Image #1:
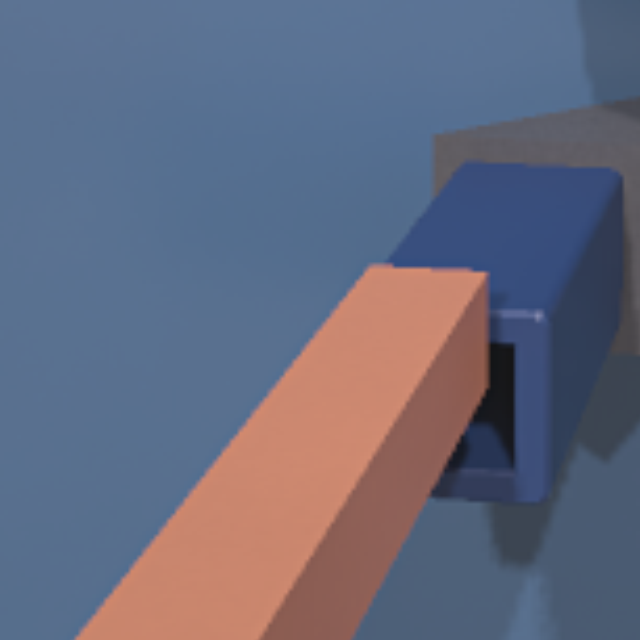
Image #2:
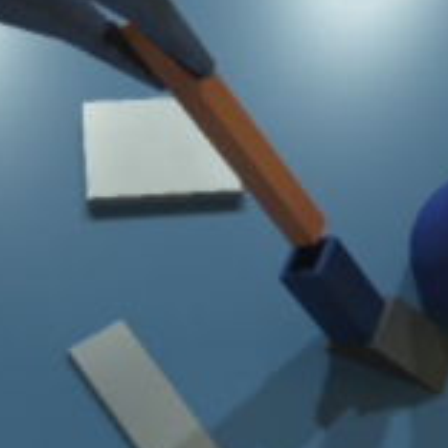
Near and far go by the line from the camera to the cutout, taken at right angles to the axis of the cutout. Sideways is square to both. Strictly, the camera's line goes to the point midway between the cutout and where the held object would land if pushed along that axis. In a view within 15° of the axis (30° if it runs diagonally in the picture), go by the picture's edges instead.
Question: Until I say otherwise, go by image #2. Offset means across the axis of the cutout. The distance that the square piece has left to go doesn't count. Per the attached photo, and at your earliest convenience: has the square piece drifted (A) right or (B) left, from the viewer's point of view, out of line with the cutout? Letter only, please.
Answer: A

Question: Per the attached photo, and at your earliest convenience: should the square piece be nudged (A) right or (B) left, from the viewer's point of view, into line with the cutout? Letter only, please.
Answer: B

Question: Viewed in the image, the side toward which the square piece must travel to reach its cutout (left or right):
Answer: Left

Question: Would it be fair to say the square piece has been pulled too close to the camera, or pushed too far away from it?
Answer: pushed

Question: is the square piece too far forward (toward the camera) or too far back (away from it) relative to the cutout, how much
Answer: too far back, 5 mm
